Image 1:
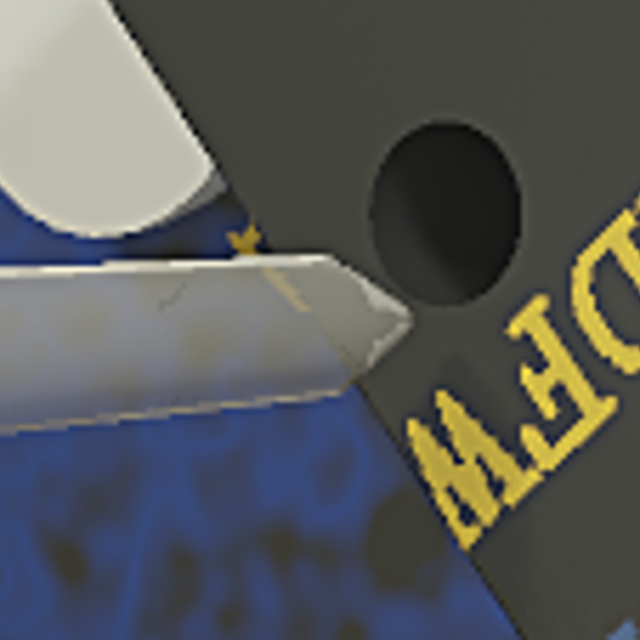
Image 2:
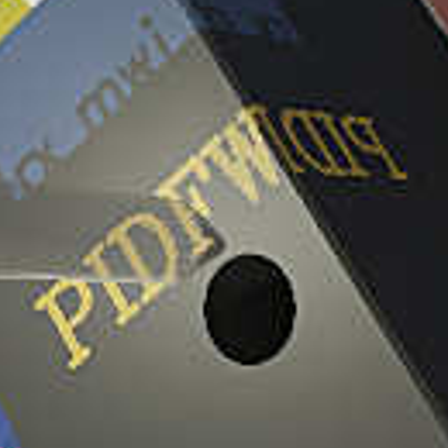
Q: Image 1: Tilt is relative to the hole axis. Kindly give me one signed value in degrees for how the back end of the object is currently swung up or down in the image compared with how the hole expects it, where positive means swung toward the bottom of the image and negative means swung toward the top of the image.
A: +3°

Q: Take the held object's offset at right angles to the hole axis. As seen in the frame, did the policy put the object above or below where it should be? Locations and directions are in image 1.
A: Below

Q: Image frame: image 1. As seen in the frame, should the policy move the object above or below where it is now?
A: Above
